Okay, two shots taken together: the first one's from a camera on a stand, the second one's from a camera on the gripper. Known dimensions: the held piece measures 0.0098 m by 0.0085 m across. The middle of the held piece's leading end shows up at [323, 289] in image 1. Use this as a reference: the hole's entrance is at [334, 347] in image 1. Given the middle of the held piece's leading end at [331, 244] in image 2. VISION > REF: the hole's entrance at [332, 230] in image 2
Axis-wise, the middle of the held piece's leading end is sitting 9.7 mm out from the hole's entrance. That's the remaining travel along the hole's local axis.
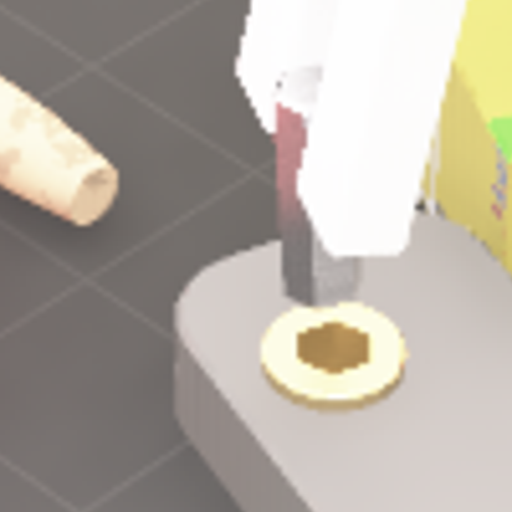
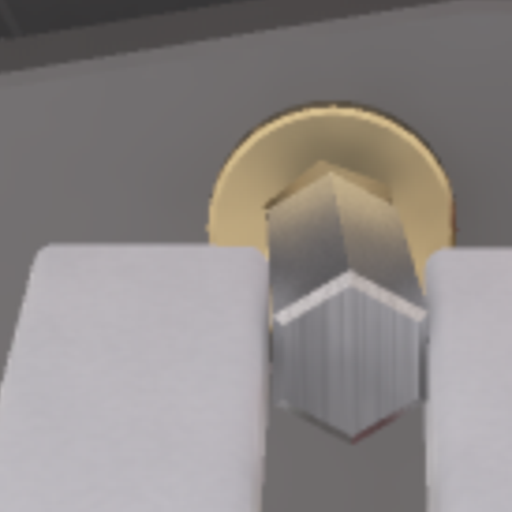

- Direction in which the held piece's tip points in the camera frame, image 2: [-0.03, -0.22, 0.97]
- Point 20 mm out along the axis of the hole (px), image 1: [338, 220]
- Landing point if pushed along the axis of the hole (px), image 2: [333, 208]
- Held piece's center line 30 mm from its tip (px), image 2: [350, 358]

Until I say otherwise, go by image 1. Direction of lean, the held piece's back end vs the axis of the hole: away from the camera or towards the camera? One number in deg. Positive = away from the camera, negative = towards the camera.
1
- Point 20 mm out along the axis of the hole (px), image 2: [329, 312]
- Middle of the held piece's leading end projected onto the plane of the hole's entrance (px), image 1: [321, 349]

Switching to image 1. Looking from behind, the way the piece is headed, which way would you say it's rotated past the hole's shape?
Clockwise.

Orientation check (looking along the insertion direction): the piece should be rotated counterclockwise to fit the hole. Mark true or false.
True
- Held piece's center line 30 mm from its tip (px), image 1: [312, 88]
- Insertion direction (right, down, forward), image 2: [0.01, -0.27, 0.96]

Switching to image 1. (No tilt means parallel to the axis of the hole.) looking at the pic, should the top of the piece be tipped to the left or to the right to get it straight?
right

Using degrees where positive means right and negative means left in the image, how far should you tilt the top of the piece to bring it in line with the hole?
4°
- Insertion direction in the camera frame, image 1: [-0.03, 0.78, 0.62]

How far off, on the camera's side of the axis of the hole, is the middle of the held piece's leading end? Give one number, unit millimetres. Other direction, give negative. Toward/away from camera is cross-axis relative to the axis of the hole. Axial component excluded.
0.5

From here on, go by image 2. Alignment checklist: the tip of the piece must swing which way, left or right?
right

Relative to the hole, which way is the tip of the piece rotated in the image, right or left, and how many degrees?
Left, 3 degrees
